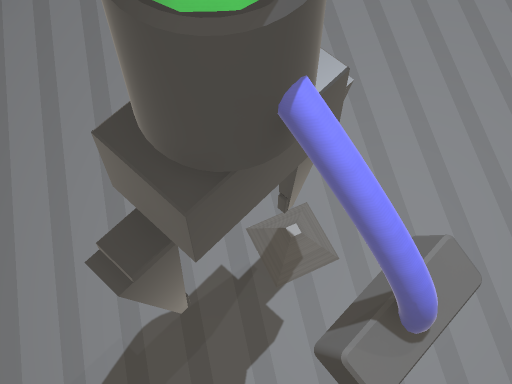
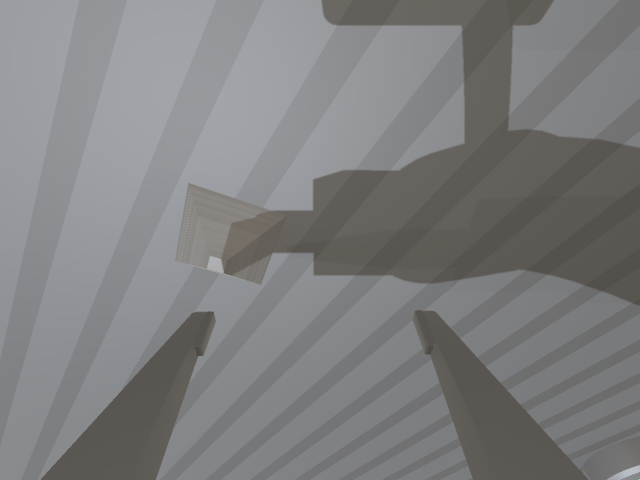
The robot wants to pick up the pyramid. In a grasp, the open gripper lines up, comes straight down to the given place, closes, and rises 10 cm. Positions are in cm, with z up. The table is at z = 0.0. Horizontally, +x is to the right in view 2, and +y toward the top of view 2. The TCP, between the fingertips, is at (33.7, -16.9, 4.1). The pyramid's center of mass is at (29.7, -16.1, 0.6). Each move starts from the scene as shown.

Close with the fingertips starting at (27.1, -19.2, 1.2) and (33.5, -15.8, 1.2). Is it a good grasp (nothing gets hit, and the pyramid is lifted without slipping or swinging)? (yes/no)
no

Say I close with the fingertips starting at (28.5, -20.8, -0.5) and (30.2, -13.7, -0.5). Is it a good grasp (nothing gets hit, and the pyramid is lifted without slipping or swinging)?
No

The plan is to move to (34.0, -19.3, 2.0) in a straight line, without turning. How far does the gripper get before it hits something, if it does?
All the way
